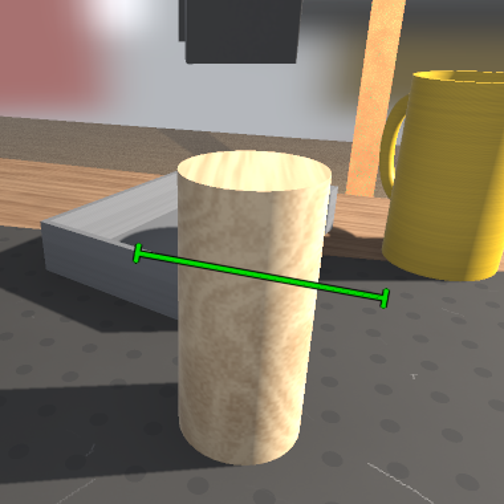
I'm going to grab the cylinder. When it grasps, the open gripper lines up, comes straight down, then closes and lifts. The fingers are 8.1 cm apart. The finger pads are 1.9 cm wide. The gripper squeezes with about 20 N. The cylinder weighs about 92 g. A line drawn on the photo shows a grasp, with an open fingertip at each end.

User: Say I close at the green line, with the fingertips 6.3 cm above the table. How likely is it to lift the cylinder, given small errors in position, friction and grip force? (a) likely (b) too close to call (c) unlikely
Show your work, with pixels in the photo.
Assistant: Open fingertips: (137, 253) and (384, 298)
Way in: clear.
The fingers overlap it by 3.3 cm from their tips.
Width at the pads: 4.4 cm
Once gripped, the pads press on it head-on.
Weight: about 92 g
Center of mass: (245, 308), 0.3 cm horizontally from the middle of where it's gripped
The pads can hold that.
Answer: a
